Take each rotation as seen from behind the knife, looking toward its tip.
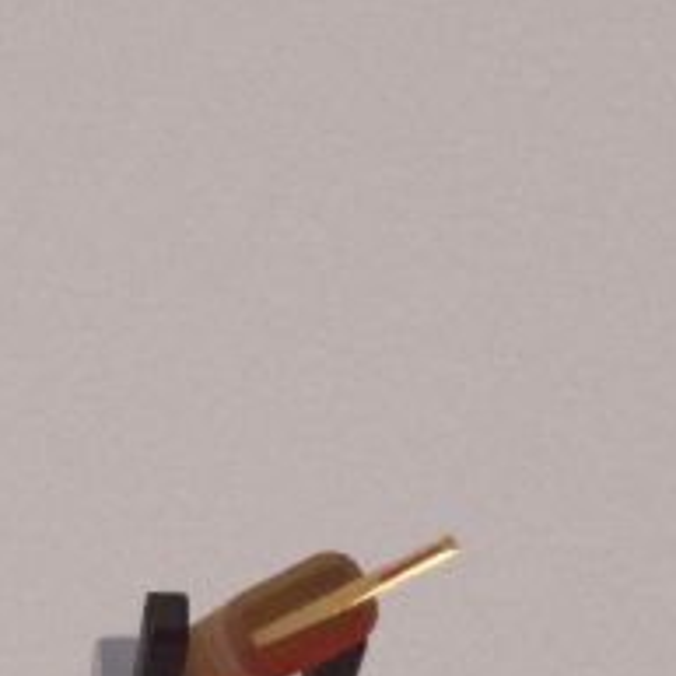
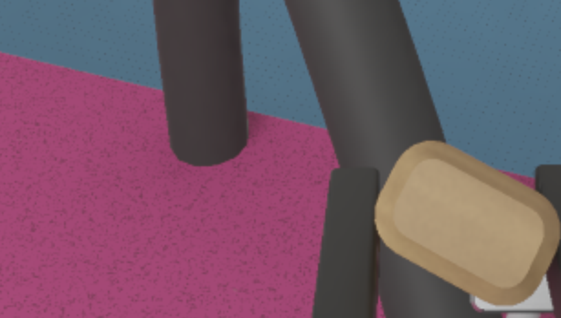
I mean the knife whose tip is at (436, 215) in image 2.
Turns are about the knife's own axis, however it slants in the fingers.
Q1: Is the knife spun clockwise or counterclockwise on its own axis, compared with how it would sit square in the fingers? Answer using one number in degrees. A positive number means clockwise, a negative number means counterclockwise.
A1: 28.6
